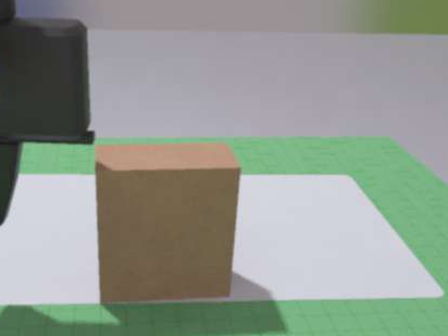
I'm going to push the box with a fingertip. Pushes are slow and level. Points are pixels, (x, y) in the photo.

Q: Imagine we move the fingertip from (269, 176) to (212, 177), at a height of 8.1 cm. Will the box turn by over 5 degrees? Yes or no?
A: No
